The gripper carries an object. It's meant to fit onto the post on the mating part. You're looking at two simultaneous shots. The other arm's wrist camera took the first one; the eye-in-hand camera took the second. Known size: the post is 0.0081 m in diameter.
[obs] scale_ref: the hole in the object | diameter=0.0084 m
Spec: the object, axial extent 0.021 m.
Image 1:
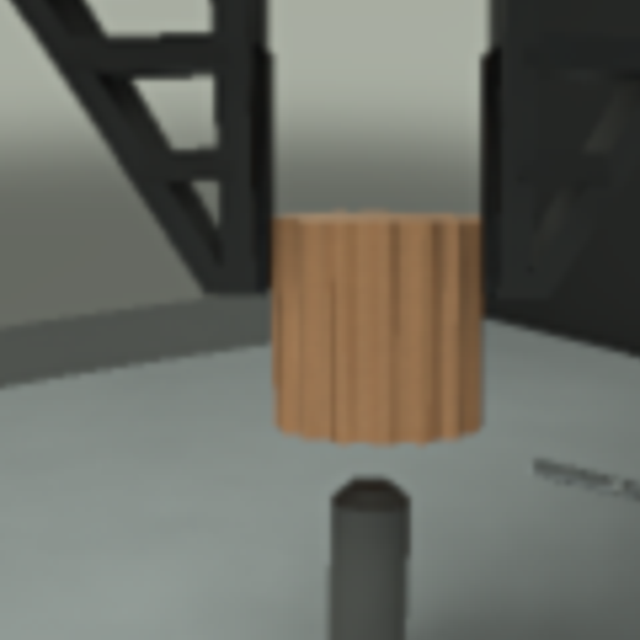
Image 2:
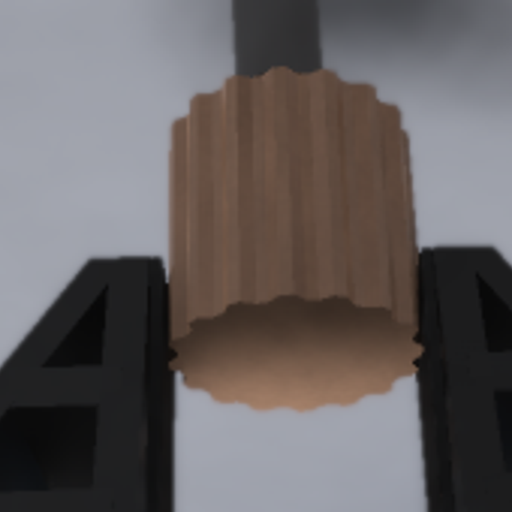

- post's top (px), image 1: [371, 482]
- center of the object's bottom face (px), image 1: [377, 423]
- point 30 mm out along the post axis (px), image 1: [379, 180]
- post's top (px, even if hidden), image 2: [281, 113]
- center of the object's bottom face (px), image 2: [289, 143]
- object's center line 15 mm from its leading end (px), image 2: [294, 294]
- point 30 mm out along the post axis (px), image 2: [300, 423]
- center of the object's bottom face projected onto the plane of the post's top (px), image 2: [285, 92]
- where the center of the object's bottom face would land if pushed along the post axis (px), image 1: [376, 473]
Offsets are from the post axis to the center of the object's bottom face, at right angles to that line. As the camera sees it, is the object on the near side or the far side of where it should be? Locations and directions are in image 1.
the far side
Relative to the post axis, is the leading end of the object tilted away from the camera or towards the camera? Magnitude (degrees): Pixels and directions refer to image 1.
3.3 degrees towards
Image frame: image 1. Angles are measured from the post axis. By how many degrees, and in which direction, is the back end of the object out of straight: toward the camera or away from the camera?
3.3°, away from the camera
